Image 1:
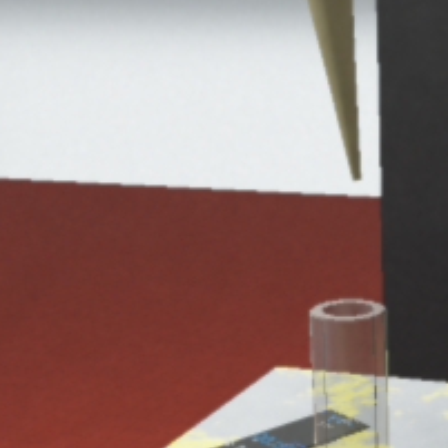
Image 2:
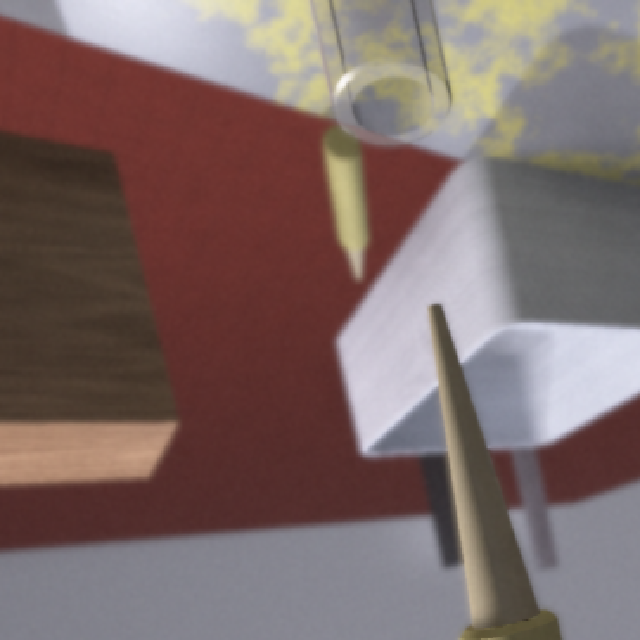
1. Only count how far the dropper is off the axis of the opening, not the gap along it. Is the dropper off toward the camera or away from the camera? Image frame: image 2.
toward the camera

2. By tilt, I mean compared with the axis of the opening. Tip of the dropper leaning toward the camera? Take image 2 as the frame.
Yes
